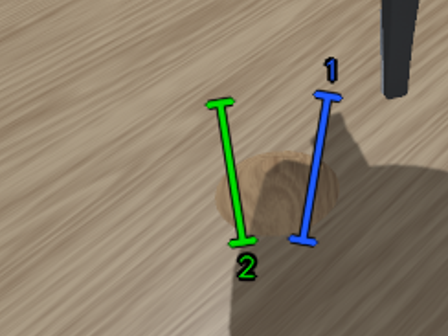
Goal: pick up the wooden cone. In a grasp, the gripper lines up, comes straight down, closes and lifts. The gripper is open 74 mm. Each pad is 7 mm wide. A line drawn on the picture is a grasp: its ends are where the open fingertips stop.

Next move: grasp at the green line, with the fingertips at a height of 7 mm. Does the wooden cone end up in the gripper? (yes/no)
no
